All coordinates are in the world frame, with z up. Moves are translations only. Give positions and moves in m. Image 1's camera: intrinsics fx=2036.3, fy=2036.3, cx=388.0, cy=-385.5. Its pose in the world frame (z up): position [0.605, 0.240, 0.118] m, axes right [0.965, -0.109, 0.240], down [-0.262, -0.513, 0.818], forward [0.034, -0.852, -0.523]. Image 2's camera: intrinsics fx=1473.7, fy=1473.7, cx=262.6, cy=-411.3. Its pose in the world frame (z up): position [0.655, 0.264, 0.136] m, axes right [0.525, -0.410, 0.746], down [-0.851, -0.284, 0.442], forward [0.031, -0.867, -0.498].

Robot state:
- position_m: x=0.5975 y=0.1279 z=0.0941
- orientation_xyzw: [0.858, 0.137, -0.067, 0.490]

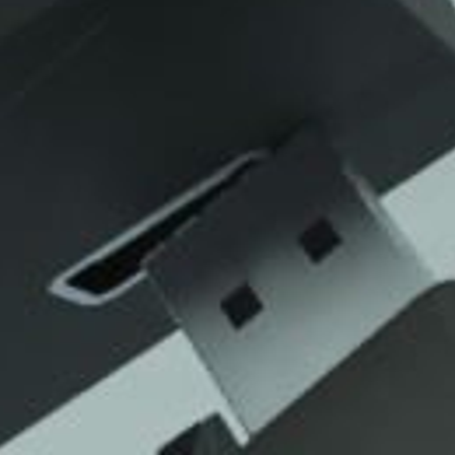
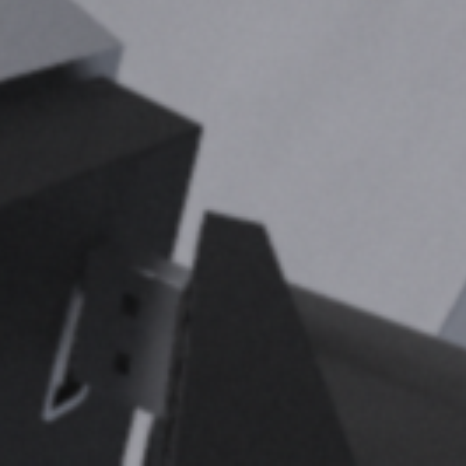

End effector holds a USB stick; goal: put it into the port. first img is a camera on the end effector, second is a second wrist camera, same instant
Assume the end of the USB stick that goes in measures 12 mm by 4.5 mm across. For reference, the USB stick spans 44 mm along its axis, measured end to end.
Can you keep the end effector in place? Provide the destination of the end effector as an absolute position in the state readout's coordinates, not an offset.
x=0.5975 y=0.1279 z=0.0941
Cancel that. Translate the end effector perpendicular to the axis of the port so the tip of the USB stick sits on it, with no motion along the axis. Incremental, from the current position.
x=-0.0037 y=-0.0017 z=0.0010
